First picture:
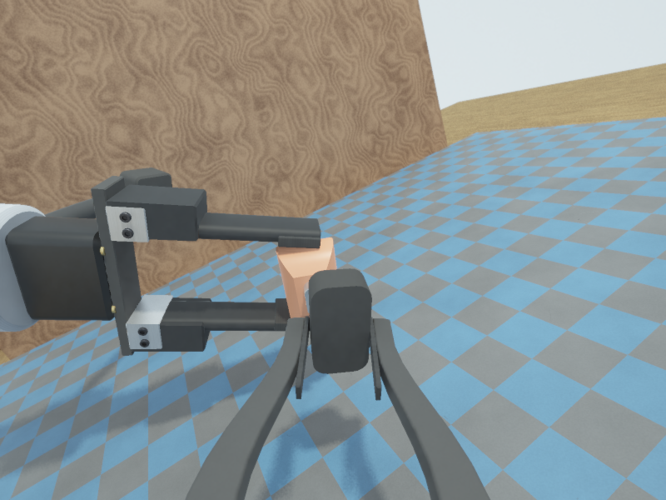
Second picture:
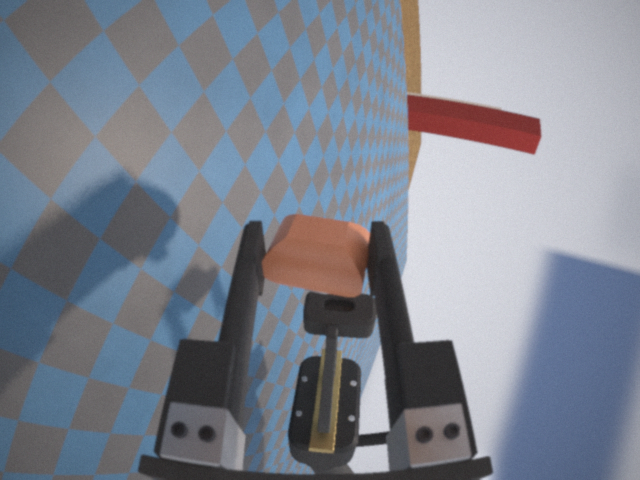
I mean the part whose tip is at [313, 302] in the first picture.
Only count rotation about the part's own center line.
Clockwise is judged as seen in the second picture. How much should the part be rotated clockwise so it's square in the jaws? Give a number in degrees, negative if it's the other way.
-13.1
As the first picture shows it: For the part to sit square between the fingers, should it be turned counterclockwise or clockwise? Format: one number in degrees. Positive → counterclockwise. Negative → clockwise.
-13.1
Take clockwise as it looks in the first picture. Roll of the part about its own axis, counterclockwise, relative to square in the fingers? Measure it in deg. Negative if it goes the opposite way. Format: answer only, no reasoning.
13.1
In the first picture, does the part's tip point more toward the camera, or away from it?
Toward
